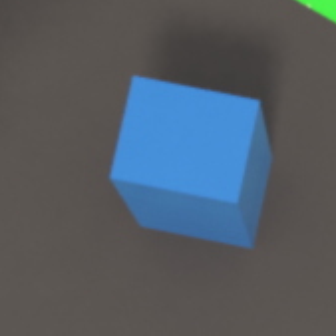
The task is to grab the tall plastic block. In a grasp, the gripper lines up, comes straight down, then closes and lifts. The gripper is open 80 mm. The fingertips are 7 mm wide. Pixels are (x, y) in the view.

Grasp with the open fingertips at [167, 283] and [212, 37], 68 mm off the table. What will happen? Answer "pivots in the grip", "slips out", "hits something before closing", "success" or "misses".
success
